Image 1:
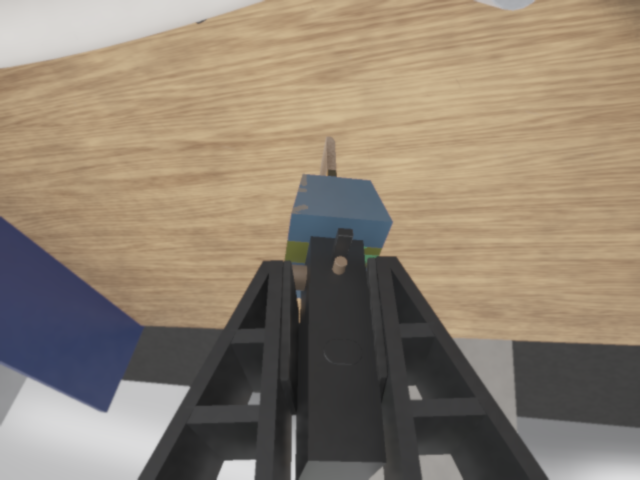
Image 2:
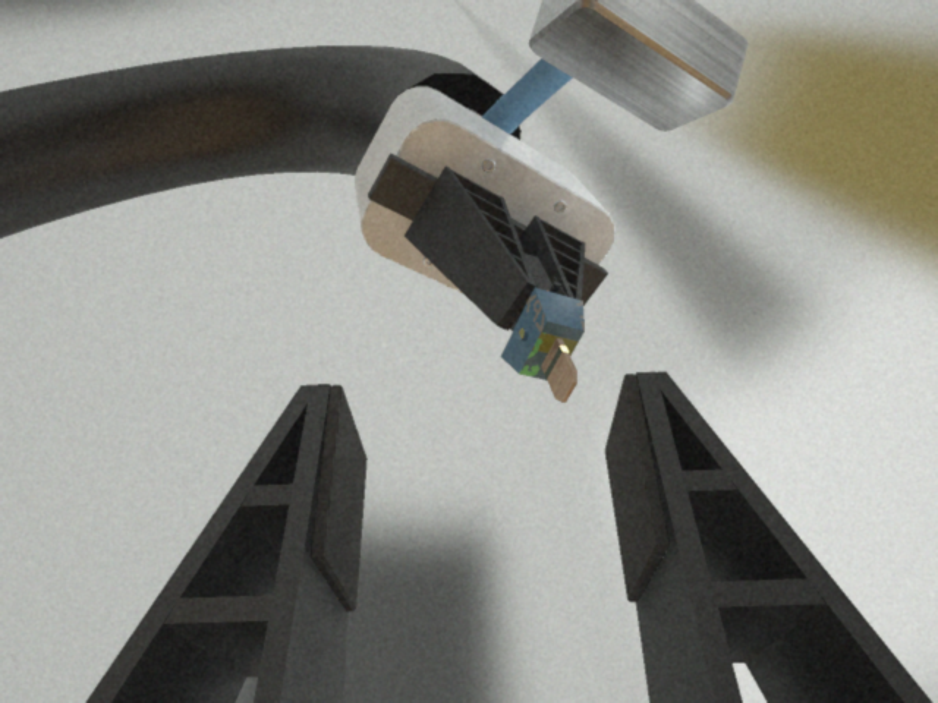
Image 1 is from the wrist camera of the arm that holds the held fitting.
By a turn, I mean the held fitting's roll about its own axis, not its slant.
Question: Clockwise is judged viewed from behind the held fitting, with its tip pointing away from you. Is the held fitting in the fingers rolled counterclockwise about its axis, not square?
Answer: no
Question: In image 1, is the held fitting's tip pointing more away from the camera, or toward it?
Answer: away
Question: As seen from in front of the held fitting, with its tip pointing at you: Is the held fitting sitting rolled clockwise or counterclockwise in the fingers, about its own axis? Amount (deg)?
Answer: counterclockwise, 10 degrees
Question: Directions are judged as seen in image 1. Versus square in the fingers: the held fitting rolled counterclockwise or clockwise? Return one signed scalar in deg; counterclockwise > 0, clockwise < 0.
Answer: -10
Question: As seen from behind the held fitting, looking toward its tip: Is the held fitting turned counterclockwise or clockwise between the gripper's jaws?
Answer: clockwise
